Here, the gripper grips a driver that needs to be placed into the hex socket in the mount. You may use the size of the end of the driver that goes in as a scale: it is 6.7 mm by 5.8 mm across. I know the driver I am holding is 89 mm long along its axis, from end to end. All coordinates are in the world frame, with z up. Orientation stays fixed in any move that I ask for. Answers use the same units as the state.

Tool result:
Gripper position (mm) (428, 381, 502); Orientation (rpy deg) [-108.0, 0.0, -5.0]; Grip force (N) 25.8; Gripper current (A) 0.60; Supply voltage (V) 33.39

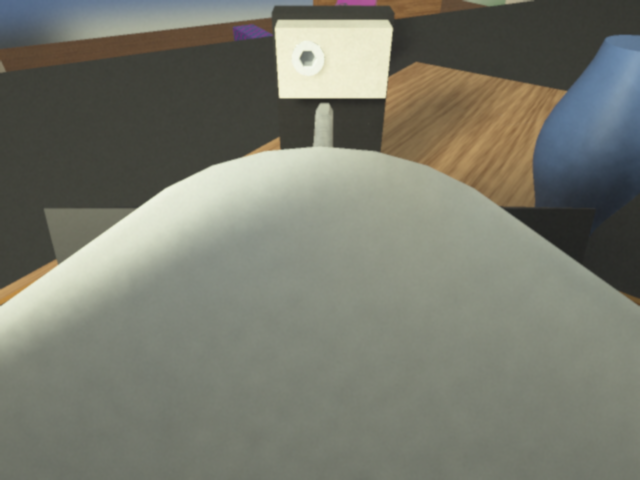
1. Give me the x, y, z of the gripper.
(428, 381, 502)
